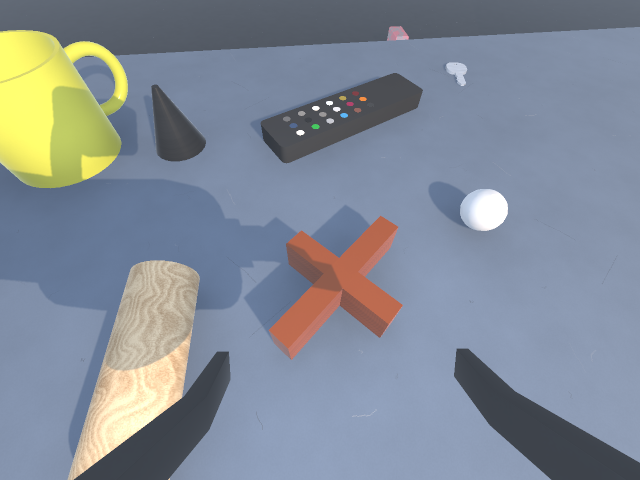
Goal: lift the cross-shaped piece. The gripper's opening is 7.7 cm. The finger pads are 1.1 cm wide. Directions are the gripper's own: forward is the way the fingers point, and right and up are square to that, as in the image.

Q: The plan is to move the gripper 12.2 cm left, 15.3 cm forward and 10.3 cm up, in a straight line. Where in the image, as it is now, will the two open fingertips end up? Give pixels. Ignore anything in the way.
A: (117, 127) and (218, 127)

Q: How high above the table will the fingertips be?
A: 4.0 cm

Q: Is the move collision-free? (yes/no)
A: yes
